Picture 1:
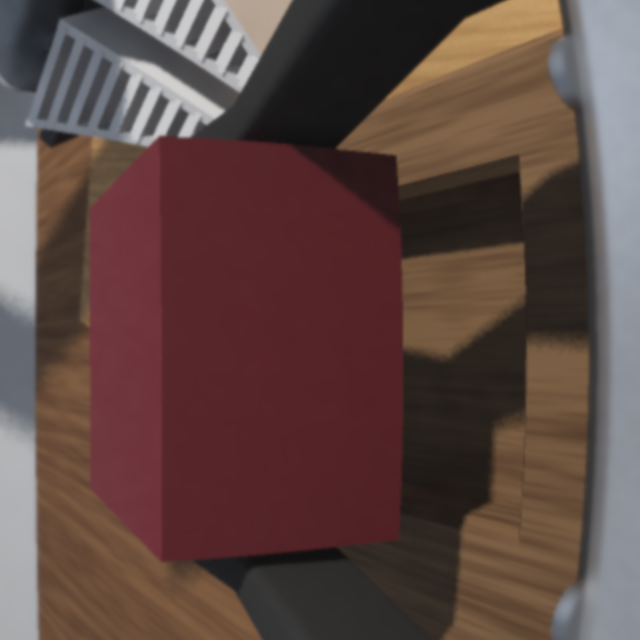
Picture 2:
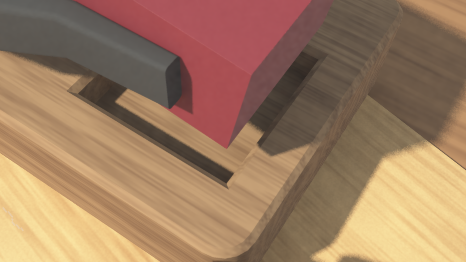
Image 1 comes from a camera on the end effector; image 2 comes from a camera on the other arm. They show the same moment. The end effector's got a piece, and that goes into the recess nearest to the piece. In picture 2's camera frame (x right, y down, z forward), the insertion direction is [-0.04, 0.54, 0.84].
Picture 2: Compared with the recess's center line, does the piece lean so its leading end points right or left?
left
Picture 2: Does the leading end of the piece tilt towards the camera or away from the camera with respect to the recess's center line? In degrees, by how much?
away, 4.5 deg
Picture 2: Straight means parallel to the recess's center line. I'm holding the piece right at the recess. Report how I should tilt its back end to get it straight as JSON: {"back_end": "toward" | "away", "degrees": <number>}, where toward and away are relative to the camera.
{"back_end": "away", "degrees": 4.5}
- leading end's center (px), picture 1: [319, 347]
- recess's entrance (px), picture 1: [404, 349]
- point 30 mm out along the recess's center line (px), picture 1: [251, 350]
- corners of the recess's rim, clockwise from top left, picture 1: [318, 217], [510, 169], [510, 529], [318, 479]
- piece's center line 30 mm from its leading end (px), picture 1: [134, 348]
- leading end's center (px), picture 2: [200, 32]
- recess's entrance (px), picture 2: [202, 71]
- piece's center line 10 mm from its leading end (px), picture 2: [204, 7]
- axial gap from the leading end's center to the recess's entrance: 1.8 cm
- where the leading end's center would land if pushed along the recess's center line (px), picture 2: [201, 72]
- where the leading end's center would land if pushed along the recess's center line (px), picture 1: [404, 347]
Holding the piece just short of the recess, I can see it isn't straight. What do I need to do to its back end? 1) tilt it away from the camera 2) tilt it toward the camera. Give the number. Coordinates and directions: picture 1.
2
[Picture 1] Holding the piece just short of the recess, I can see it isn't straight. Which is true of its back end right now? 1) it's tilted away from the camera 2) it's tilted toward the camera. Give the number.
1
